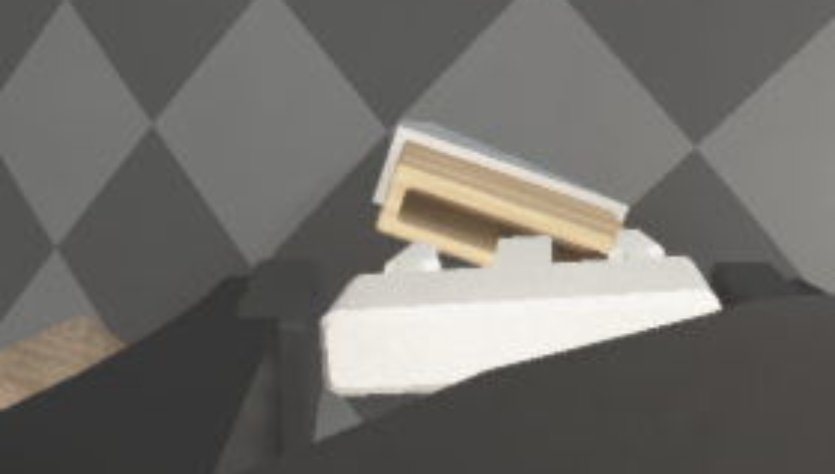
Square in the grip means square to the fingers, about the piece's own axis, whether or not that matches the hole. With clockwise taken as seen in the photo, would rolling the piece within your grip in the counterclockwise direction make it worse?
Yes

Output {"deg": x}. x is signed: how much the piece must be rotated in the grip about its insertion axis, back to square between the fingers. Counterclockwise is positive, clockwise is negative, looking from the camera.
{"deg": -5}

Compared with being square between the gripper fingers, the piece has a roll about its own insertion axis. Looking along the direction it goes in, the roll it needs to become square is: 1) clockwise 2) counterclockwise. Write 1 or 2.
1

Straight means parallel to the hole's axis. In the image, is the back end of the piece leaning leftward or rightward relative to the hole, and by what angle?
Leftward, 5°

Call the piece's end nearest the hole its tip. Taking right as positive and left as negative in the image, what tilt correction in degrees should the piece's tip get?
-5°

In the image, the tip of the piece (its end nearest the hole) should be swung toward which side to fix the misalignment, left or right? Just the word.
left

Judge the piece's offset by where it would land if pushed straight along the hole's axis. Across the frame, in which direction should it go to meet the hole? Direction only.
left

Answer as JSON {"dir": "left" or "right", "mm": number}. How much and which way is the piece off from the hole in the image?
{"dir": "right", "mm": 1.0}

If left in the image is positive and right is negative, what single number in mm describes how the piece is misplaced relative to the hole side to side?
-1.0 mm

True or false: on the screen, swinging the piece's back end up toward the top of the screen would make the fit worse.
True

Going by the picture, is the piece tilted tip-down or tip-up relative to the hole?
tip-down

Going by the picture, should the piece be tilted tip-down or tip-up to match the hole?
tip-up

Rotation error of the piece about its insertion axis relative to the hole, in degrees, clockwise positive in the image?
-24

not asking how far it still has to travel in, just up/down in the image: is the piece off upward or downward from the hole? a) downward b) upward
b

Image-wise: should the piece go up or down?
Down

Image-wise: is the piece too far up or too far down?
Too far up
